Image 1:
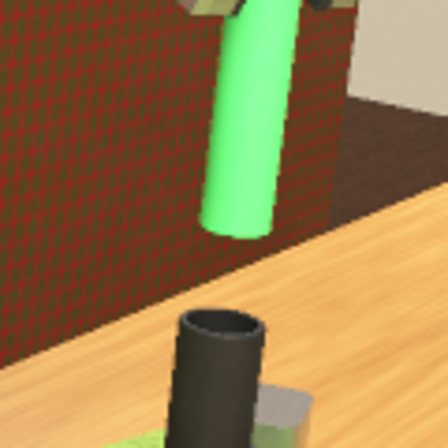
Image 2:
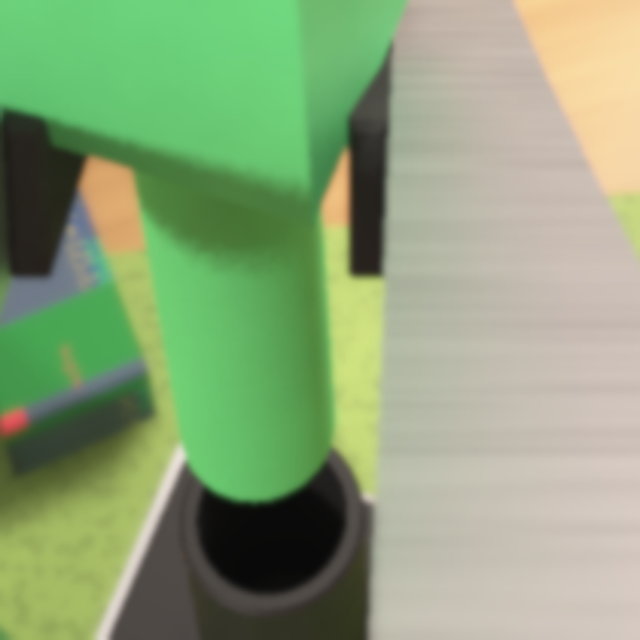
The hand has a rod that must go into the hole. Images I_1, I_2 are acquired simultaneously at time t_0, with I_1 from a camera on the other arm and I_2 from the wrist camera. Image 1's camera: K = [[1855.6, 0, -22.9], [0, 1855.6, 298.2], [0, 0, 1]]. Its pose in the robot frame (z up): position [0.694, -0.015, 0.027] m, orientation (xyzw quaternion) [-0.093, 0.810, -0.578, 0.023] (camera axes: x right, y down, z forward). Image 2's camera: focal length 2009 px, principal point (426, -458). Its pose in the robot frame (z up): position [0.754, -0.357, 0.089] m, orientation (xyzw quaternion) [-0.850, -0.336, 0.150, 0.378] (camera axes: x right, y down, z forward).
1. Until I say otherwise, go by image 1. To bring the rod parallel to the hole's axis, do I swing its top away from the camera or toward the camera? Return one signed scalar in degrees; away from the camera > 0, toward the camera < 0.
0
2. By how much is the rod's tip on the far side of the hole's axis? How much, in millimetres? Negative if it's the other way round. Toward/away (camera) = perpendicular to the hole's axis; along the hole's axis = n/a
0
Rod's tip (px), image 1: (234, 225)
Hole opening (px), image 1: (222, 321)
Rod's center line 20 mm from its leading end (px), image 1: (249, 109)
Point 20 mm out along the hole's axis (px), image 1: (236, 209)
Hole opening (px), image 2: (271, 515)
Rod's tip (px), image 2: (258, 420)
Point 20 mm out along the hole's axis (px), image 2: (257, 402)
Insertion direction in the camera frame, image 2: [0.00, 0.74, 0.67]
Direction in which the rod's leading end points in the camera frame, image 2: [0.00, 0.75, 0.66]
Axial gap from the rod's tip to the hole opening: 17 mm
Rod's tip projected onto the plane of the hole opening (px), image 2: (270, 515)
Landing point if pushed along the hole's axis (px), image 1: (223, 321)
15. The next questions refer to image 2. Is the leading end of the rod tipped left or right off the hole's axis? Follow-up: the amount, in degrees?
0 deg
